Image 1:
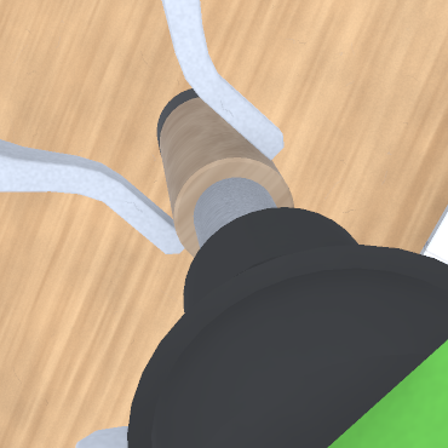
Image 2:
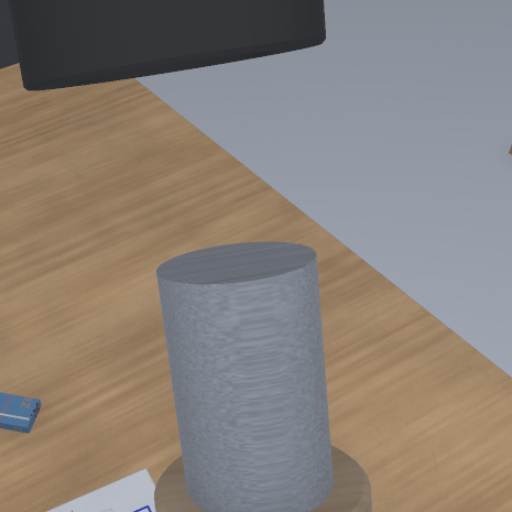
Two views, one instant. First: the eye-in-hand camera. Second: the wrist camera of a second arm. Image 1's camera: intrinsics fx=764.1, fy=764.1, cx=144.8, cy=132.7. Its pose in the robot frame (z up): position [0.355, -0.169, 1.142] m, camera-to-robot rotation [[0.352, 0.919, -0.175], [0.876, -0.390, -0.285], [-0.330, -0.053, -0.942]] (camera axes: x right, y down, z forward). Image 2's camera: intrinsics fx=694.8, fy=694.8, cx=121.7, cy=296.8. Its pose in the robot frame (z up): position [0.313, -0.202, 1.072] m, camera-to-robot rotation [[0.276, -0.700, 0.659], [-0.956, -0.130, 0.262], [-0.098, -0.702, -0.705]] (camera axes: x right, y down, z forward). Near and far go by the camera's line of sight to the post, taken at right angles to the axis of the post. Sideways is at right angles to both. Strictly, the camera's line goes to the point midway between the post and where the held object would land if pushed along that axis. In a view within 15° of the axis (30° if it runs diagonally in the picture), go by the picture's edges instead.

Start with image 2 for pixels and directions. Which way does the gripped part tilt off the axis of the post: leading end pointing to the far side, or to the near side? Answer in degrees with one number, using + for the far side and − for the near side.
0
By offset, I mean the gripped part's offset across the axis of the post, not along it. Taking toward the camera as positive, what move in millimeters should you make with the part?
-6.1 mm
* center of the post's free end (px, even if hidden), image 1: x=258, y=277
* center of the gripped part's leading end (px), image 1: x=276, y=293
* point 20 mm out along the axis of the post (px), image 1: x=287, y=352
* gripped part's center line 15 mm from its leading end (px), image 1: x=305, y=363
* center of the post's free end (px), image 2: x=234, y=261
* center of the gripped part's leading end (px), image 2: x=171, y=68
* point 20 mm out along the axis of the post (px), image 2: x=210, y=35
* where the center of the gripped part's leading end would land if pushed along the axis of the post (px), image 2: x=198, y=282
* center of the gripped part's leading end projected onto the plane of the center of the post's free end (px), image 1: x=252, y=235
